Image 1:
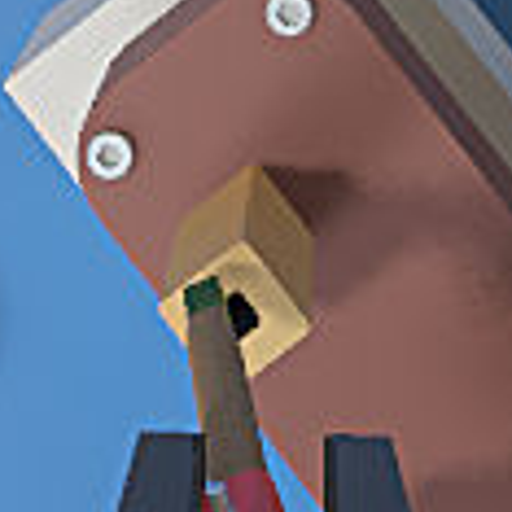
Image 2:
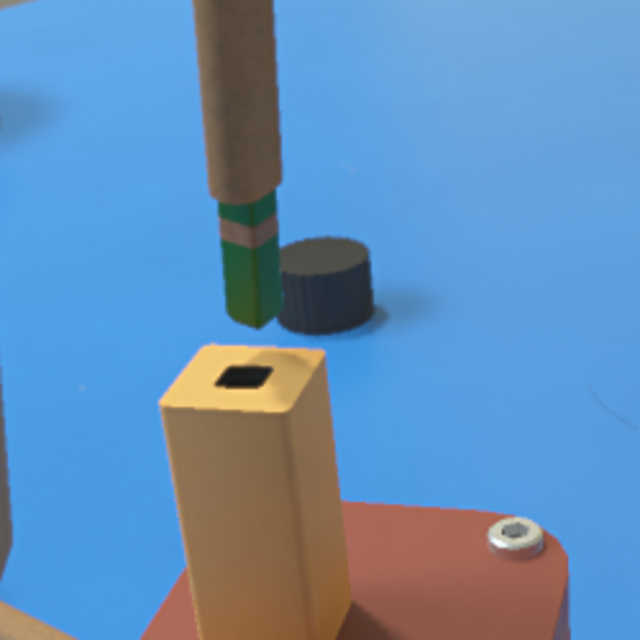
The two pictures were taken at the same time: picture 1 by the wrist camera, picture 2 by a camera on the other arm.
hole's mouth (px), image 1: x=234, y=318
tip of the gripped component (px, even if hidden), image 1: x=204, y=295
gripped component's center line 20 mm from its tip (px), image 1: x=221, y=385
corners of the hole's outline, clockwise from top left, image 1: x=205, y=314, x=237, y=288, x=263, y=321, x=230, y=347
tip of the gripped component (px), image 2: x=255, y=318
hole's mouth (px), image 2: x=244, y=376
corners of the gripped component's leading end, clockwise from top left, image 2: x=230, y=321, x=251, y=305, x=279, y=314, x=259, y=330
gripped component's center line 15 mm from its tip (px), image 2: x=243, y=146
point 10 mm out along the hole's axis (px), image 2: x=227, y=259
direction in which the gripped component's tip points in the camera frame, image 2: [0.01, 0.82, 0.58]
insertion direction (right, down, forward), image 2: [0.08, 0.88, 0.47]
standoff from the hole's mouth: 3 mm
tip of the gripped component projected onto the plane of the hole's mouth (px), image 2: x=259, y=353
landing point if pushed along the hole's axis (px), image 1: x=207, y=283
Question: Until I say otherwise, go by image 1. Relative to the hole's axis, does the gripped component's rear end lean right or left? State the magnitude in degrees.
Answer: 8° right
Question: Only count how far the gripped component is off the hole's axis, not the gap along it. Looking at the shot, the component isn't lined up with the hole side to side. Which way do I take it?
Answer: Right
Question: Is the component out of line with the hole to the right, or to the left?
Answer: left
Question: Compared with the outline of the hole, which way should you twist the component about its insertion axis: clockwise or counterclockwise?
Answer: Twist it counterclockwise.
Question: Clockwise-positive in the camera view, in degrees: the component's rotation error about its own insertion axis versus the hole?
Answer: 17°
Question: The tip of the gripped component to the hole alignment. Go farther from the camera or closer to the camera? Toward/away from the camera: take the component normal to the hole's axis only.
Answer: farther
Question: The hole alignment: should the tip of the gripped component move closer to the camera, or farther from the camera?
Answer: farther
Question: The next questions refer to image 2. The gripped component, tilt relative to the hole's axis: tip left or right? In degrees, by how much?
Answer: 3° left
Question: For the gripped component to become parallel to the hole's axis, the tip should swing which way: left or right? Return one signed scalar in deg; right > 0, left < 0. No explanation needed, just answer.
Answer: 3
